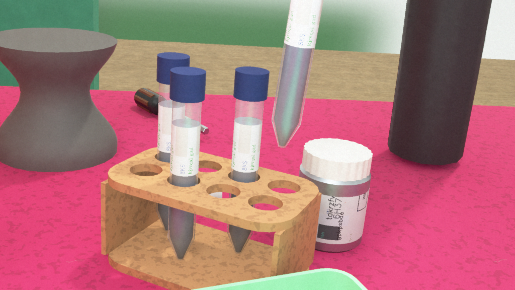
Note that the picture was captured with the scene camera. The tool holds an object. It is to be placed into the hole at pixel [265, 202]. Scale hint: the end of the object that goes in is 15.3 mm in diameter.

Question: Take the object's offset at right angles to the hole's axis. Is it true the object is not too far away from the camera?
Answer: No
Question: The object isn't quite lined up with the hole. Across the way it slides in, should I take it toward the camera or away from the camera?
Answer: toward
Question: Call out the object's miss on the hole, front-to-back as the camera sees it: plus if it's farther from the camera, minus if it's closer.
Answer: +14.7 mm
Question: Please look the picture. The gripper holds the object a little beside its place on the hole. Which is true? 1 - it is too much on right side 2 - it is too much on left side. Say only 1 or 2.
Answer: 1
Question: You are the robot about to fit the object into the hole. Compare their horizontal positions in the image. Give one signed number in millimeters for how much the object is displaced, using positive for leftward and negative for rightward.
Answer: -5.7 mm
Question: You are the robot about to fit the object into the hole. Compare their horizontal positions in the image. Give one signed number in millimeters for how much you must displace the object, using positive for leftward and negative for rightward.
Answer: +5.7 mm
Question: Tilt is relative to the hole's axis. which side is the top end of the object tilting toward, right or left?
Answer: right
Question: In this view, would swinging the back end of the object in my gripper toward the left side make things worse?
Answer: No
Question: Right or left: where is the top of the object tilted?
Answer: right
